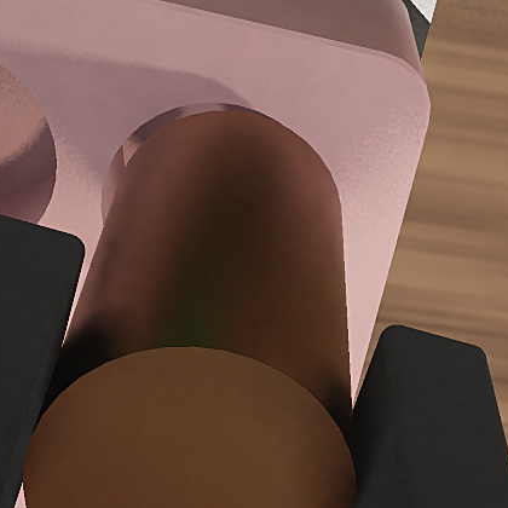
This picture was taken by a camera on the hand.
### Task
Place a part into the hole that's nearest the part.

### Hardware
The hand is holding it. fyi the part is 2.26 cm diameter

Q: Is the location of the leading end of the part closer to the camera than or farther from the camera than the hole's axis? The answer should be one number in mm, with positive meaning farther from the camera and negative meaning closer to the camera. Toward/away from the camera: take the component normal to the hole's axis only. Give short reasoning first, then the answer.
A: Tip at (228, 220), hole at (216, 213)
Gap along the axis ≈ 9.8 mm
Pushed straight in, it lands at (233, 184)
Its miss has a component of 31.2 px closer to the camera
Scale that way ≈ 8.76 px/mm
Offset = 31.2 / 8.76 = 3.6 mm
Answer: -3.6

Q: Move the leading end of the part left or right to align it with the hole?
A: Left
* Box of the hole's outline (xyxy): [101, 103, 330, 315]
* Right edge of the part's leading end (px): (340, 237)
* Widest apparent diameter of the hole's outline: 231 px
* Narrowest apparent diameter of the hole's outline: 211 px
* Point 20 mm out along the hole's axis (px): (203, 293)
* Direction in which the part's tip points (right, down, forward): [-0.04, -0.47, 0.88]
